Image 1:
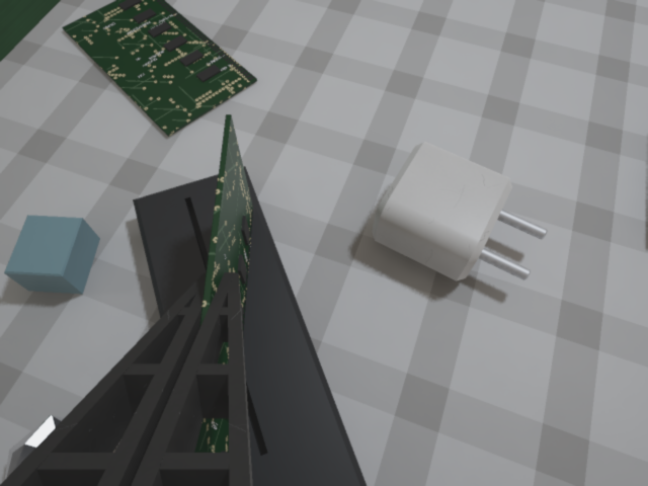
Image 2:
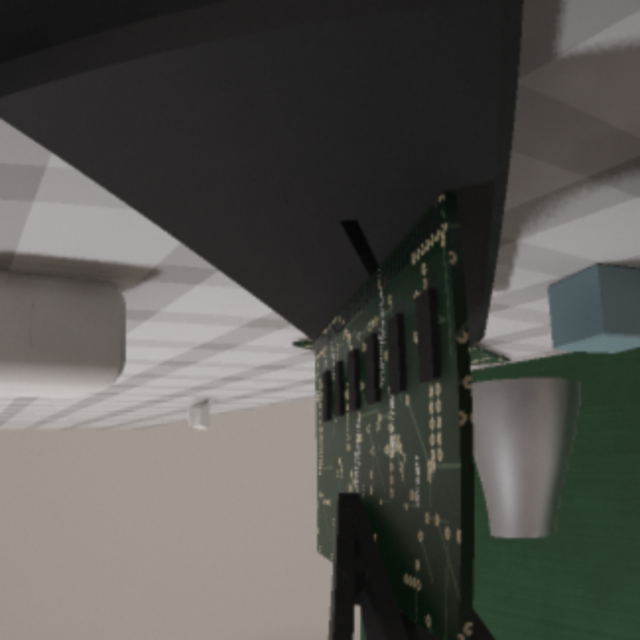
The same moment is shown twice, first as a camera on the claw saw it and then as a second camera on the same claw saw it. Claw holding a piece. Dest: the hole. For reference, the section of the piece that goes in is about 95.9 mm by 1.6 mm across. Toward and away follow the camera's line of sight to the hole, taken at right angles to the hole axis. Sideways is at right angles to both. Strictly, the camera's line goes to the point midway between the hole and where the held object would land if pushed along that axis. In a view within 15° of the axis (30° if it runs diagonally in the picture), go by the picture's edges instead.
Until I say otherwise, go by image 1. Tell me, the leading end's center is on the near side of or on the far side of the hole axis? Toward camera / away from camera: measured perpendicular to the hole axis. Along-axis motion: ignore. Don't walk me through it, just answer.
Near side
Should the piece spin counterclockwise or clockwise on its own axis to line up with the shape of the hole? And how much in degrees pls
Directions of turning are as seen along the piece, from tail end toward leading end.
Counterclockwise, 21.0 deg
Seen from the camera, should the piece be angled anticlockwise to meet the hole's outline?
Yes
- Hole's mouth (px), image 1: [220, 309]
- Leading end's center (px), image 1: [241, 333]
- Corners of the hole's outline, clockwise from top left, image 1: [185, 202], [191, 200], [266, 446], [258, 449]
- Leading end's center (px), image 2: [360, 293]
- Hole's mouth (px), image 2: [389, 301]
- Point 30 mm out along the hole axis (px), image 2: [395, 459]
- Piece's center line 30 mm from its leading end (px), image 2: [365, 463]
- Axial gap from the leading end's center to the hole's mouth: 0.6 mm
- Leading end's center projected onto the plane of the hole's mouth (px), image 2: [360, 290]
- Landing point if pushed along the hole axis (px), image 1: [241, 333]
